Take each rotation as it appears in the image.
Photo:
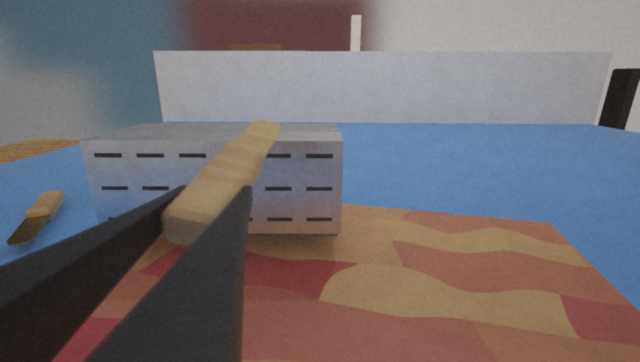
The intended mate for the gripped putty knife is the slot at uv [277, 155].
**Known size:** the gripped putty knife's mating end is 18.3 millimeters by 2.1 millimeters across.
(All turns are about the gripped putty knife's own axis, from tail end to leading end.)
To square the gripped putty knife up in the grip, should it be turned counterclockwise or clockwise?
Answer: Counterclockwise
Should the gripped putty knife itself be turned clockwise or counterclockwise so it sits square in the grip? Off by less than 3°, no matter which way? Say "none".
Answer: Counterclockwise
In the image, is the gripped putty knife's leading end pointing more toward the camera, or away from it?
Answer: Away
